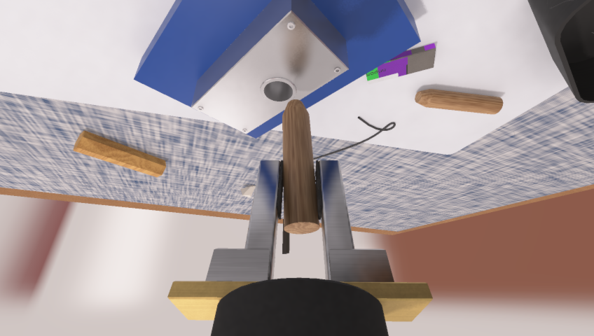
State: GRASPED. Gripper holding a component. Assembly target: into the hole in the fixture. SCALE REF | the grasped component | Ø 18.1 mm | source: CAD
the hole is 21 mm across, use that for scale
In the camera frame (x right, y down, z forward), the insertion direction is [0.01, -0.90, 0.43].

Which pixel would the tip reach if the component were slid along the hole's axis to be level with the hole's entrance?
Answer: (295, 89)

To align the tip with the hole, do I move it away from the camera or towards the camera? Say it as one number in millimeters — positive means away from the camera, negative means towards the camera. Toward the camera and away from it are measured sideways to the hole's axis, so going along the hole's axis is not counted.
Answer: 3.2

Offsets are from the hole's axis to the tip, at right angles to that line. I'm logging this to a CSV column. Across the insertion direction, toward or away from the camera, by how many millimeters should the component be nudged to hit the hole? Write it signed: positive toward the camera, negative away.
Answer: -3.2

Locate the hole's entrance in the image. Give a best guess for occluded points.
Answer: (278, 91)

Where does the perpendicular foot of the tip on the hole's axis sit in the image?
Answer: (277, 107)

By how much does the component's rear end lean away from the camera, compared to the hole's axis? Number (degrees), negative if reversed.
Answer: -7

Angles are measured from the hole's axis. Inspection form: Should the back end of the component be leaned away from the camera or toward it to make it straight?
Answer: The back end should be leaned 7° away from the camera.

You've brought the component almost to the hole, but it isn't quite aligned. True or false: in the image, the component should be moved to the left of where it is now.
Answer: True

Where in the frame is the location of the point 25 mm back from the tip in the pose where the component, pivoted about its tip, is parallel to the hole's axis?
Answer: (294, 136)

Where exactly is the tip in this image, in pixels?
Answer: (295, 105)

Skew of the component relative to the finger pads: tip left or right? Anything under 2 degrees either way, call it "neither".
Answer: Left

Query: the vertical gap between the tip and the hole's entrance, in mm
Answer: 14.3

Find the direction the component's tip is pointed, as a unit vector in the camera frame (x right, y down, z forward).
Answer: [-0.04, -0.84, 0.53]

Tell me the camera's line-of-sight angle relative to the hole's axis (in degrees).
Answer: 48
